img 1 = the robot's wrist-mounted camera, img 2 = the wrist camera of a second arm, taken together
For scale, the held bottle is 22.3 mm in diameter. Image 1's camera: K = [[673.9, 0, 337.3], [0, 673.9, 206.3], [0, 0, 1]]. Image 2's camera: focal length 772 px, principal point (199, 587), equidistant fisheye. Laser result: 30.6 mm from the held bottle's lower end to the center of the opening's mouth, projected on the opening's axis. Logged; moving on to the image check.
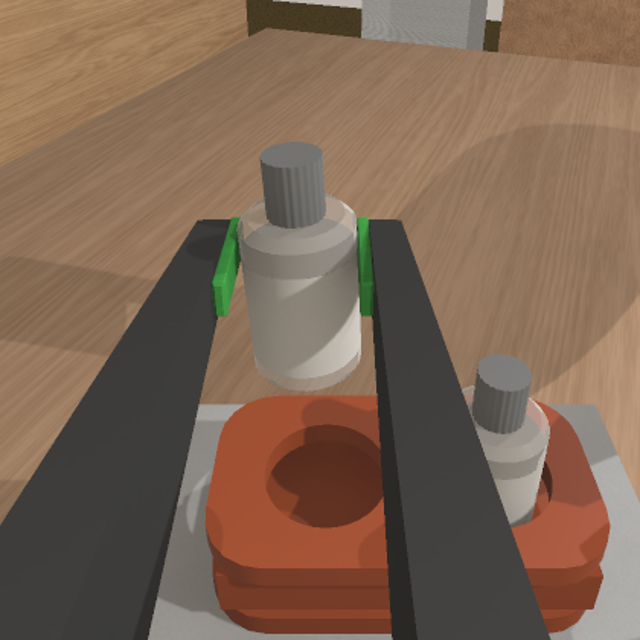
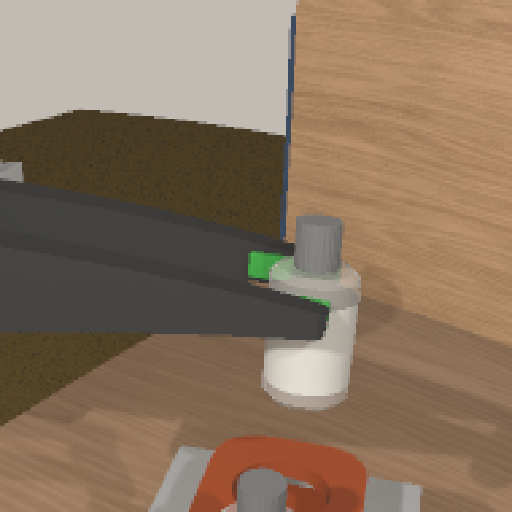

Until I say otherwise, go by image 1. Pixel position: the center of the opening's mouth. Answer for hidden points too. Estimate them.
(326, 472)
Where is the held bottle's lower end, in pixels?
(308, 359)
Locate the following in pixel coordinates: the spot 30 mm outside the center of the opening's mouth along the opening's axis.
(325, 373)
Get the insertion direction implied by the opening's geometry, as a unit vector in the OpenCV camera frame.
[0.00, 0.87, 0.49]
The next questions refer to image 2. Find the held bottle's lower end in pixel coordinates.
(304, 393)
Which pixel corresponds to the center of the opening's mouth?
(281, 490)
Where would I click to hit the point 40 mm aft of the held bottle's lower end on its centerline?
(317, 250)
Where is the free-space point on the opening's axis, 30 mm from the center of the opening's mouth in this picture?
(289, 400)
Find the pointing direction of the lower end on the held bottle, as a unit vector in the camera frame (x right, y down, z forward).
[-0.01, 0.73, 0.68]
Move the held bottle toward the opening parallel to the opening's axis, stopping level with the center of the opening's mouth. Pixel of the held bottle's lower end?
(294, 484)
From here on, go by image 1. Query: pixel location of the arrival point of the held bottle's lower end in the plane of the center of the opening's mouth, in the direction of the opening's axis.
(311, 460)
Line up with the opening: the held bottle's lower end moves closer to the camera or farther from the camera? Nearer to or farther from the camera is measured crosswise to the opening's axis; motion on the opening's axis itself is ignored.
Closer
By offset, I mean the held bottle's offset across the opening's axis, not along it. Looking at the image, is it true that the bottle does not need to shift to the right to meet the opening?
No
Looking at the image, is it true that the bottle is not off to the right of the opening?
Yes
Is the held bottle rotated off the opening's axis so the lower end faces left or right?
Right
